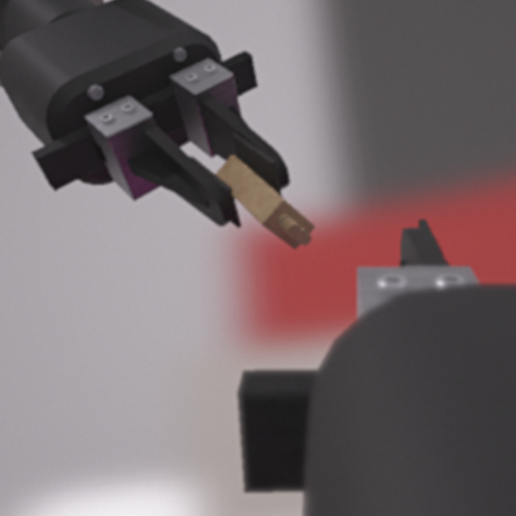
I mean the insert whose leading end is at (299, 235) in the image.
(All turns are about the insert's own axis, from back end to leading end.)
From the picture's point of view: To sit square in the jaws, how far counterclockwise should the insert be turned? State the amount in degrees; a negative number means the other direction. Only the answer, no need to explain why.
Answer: -28

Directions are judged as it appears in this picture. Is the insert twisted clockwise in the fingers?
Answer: No

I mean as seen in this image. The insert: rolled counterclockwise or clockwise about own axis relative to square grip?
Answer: Counterclockwise

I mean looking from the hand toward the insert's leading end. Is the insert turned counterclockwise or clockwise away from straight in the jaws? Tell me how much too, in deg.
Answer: 28 degrees clockwise
